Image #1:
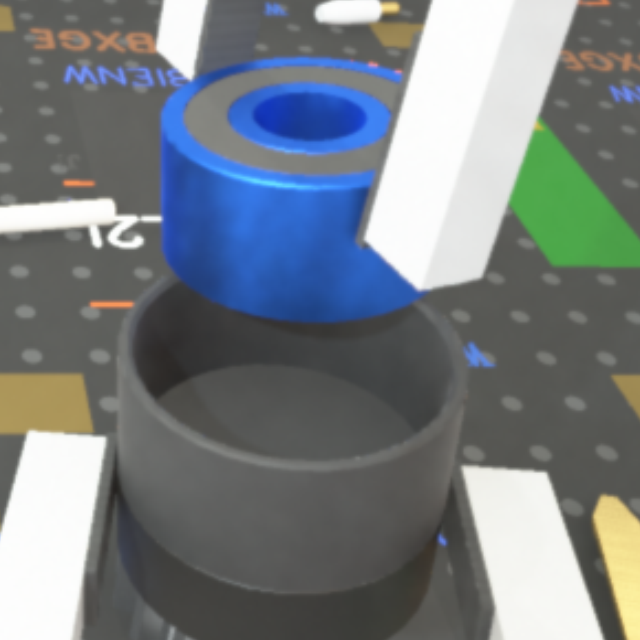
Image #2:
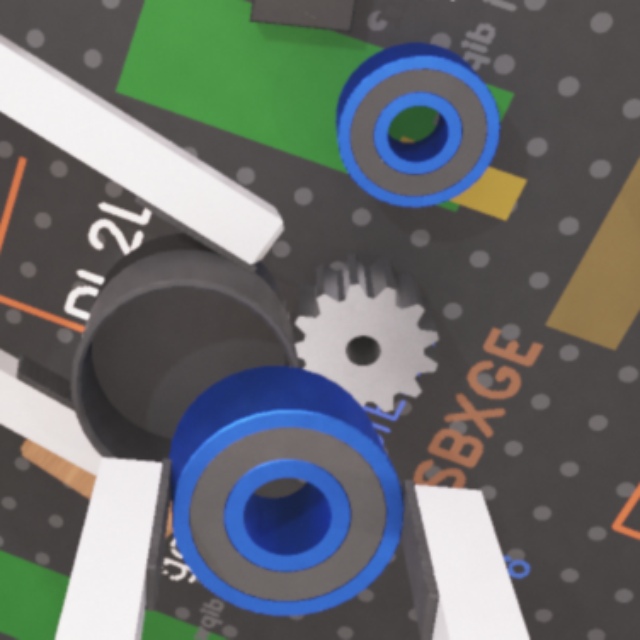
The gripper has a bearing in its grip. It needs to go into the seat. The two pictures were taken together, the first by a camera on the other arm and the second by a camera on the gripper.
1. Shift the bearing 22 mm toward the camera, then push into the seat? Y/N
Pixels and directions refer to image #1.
No. Swing the bearing's rear end 2° right and 3° toward the camera, pivoting on its leading end. Then make that move, and guide it straight in.

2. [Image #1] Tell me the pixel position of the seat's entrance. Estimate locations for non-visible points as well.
(290,346)

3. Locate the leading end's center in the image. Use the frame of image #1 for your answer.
(302,241)

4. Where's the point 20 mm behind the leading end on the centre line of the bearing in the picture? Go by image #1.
(309,118)

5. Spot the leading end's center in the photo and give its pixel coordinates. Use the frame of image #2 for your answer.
(273,462)

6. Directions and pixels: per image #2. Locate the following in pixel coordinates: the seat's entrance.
(185,390)

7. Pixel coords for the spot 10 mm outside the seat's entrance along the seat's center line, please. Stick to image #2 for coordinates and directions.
(183,411)

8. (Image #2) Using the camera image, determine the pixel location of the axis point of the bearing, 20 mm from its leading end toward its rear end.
(286,515)

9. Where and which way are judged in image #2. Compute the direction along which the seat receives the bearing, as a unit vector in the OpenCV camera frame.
[0.12, -0.27, 0.96]

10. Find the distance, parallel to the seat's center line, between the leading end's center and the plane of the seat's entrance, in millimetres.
2 mm

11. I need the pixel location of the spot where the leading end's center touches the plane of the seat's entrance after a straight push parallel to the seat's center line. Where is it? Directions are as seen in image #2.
(273,458)

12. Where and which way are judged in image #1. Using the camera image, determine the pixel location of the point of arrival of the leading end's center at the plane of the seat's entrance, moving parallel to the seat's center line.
(301,251)

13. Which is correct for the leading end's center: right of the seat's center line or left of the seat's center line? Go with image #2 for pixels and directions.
right

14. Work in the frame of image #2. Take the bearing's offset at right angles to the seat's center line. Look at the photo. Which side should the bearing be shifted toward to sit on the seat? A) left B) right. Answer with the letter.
A
